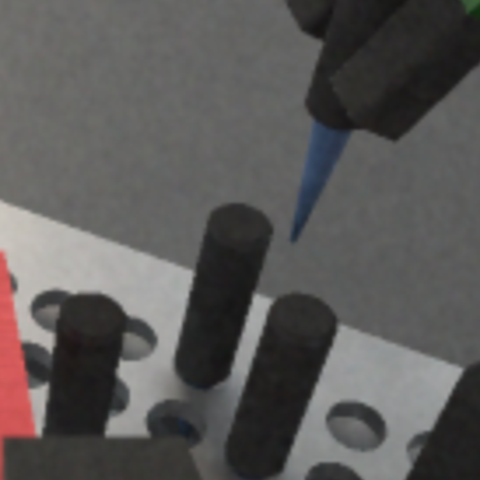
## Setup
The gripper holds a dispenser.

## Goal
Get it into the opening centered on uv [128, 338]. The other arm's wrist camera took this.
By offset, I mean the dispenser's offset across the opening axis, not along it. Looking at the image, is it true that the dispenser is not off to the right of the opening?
No

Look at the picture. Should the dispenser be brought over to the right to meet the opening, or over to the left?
left

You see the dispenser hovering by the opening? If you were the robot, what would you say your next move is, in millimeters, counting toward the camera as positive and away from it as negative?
+8.0 mm
